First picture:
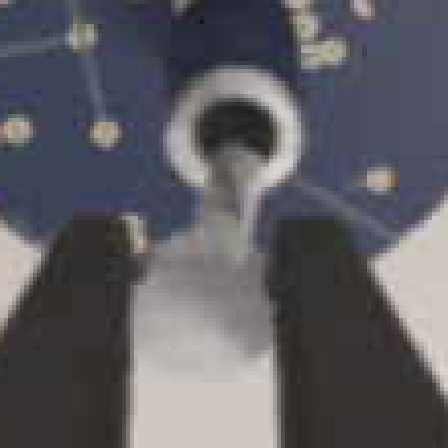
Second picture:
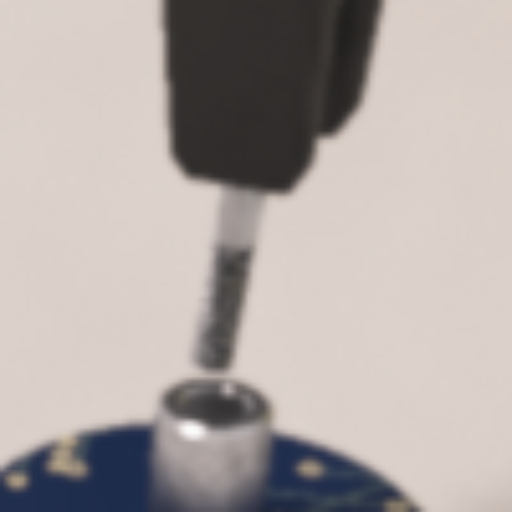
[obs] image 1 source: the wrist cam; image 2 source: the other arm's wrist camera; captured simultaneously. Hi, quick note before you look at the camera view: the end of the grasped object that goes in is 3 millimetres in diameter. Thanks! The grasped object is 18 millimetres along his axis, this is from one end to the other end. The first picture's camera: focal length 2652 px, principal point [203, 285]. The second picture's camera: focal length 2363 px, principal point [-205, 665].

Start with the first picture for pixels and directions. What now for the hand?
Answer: Tilt the grasped object's rear end 6° right and 4° away from the camera, pivoting on its tip. Move the grasped object 1 mm towards the camera. Then slide it straight in.
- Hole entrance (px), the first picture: [235, 136]
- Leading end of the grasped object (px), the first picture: [235, 169]
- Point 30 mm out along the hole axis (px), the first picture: [242, 442]
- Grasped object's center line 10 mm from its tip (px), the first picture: [217, 249]
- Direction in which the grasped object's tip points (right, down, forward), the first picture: [0.10, -0.45, 0.89]
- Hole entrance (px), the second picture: [215, 403]
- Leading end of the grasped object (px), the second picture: [210, 365]
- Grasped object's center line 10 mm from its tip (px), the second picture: [237, 222]
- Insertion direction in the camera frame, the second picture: [0.02, 0.81, 0.58]
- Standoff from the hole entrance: 3 mm
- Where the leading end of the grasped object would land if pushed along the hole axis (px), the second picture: [207, 401]
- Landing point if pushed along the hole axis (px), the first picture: [234, 146]
